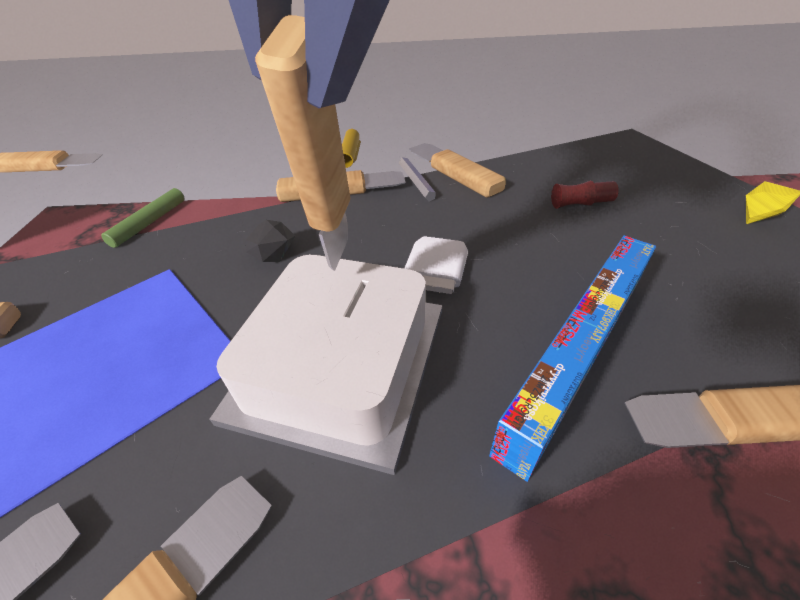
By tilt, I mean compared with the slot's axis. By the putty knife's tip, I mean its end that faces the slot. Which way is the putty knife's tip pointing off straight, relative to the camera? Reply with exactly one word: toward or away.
away
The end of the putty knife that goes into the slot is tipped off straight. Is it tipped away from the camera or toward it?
away
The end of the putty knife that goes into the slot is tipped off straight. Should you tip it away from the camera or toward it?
toward
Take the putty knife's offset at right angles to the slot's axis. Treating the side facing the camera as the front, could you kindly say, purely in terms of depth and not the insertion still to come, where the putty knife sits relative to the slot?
Behind it
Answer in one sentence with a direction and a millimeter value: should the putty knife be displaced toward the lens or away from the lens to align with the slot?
It should be displaced 19 mm toward the lens.
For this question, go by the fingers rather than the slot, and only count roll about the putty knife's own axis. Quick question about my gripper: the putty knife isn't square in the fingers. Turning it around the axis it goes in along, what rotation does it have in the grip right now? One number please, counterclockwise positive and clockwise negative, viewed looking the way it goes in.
22°
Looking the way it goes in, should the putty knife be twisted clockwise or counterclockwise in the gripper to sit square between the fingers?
It should be twisted clockwise in the gripper.
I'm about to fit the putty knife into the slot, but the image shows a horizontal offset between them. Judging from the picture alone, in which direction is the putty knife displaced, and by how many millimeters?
Left, 4 mm.
